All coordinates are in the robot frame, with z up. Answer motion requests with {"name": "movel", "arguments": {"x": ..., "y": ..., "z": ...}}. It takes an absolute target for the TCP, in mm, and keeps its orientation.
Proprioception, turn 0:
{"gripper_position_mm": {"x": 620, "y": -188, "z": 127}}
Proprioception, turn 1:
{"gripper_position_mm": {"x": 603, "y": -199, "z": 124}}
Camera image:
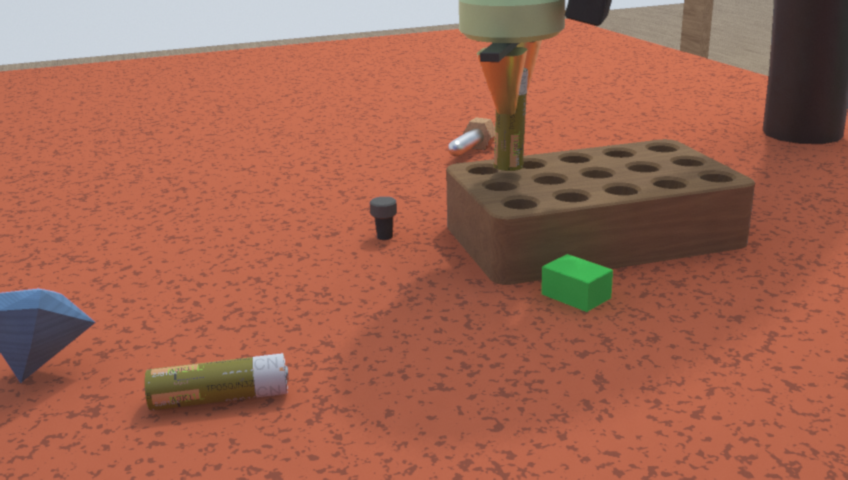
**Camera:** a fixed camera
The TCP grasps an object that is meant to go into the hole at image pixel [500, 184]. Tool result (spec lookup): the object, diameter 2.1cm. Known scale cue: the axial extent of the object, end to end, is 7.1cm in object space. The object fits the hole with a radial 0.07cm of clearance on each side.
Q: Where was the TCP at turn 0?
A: {"x": 620, "y": -188, "z": 127}
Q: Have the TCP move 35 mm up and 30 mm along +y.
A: {"name": "movel", "arguments": {"x": 603, "y": -169, "z": 159}}
